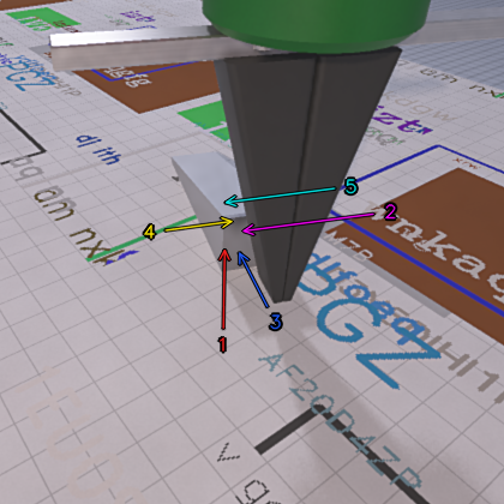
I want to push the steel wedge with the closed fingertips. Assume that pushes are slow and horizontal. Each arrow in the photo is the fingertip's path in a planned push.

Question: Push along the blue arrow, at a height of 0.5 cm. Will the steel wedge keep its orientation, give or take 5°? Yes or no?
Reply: Yes
